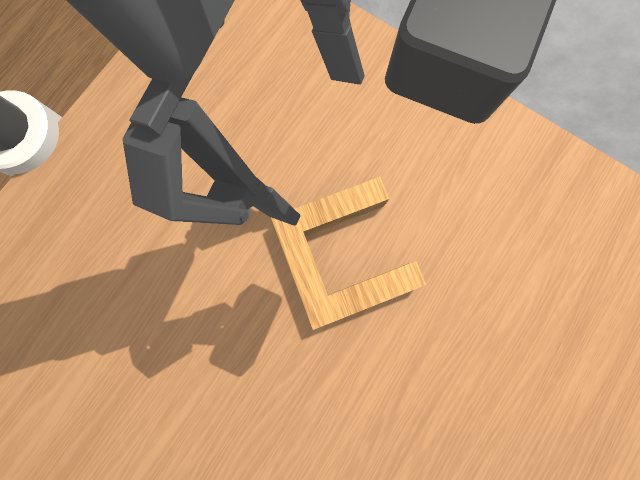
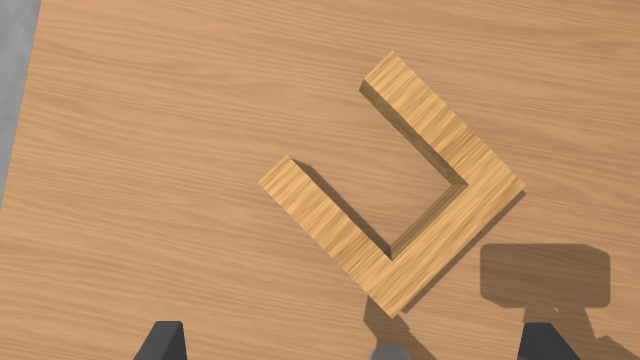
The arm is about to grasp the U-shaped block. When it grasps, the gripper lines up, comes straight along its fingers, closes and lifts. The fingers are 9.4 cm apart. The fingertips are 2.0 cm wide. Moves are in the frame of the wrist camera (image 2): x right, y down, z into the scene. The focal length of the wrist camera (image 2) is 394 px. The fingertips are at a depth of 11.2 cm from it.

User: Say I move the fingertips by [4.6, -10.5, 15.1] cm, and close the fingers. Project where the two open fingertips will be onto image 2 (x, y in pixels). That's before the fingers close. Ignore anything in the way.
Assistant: [332, 95] and [472, 96]

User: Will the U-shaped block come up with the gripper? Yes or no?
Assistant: Yes

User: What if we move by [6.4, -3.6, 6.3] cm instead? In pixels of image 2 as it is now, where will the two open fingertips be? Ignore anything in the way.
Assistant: [379, 209] and [590, 210]

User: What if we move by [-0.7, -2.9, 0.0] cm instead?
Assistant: [163, 250] and [493, 252]

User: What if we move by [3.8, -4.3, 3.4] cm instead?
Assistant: [320, 196] and [574, 198]

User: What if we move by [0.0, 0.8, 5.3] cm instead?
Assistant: [230, 315] and [454, 316]

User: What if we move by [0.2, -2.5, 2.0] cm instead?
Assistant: [211, 251] and [492, 252]
